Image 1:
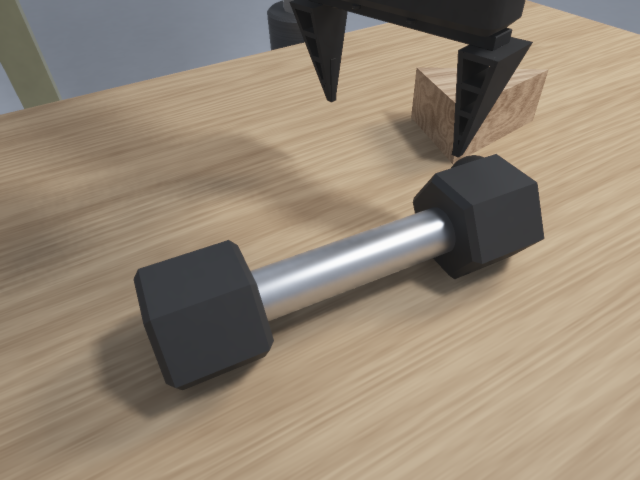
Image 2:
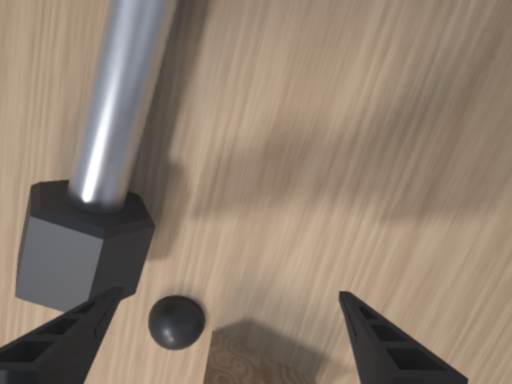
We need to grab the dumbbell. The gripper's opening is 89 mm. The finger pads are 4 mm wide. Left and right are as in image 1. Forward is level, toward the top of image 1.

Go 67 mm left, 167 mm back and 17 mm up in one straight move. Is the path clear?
No
